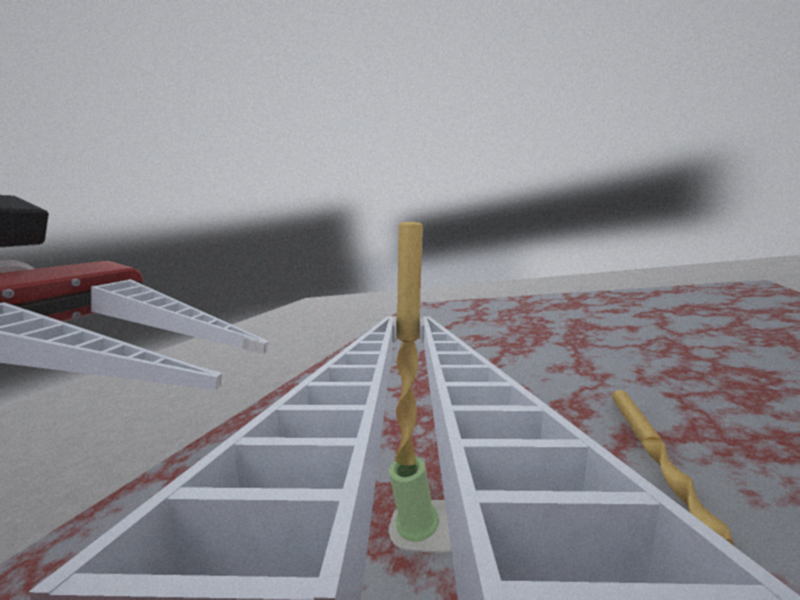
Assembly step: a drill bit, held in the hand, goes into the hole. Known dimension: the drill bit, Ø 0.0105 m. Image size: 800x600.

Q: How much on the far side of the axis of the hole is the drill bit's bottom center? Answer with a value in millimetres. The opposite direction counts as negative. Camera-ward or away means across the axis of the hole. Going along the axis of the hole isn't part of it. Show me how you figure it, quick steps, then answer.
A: Bottom at (405, 461), hole at (406, 467)
Gap along the axis ≈ 1.1 mm
Pushed straight in, it lands at (405, 463)
Its miss has a component of 3.9 px to the far side
Scale that way ≈ 1.38 px/mm
Offset = 3.9 / 1.38 = 2.8 mm
Final answer: 2.8

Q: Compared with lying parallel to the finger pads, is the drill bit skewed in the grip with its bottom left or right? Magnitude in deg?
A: Left, 1°

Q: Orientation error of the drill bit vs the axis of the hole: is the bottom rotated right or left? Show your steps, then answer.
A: Bottom at (405, 461)
50 mm back along its center line: (407, 368)
If it were straight, that would be at (387, 370)
The difference has a component of 20.1 px right
At about 2.12 px/mm, that's 20.1 / 2.12 = 9.5 mm
Its top leans asin(9.5 / 50) = 11° that way, so its bottom points left
Final answer: Left
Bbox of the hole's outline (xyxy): [396, 459, 417, 475]
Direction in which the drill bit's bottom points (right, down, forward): [-0.02, 0.98, 0.19]
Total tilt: 11°
